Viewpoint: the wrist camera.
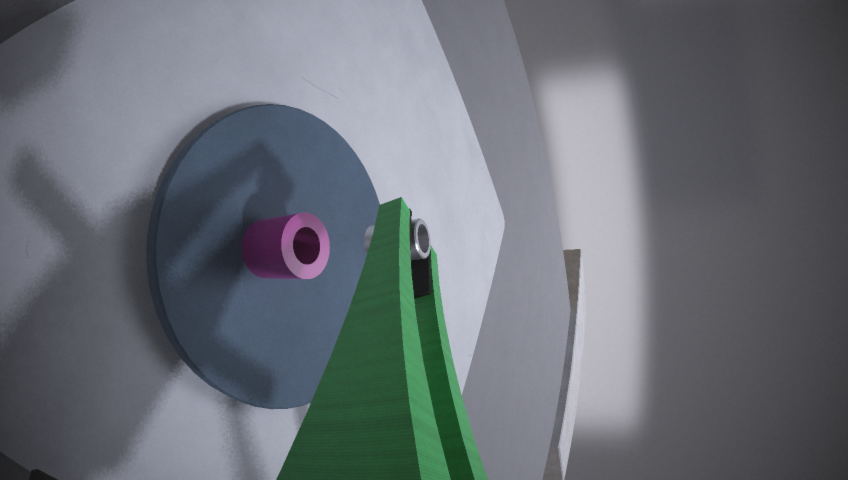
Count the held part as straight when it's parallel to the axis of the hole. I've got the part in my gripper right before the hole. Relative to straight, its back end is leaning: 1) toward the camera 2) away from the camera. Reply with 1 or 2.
2

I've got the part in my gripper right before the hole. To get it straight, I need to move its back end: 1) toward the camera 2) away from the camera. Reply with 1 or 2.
1

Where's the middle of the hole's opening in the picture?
(307, 245)

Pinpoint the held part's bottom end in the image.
(374, 244)

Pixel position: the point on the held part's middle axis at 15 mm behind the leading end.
(415, 239)

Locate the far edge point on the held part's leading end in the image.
(383, 244)

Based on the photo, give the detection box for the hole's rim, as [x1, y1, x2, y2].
[292, 227, 320, 264]

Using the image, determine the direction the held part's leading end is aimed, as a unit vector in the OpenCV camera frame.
[-0.92, 0.12, 0.37]

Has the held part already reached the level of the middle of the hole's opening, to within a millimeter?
No

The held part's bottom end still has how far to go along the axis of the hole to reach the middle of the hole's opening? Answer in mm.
31.9 mm
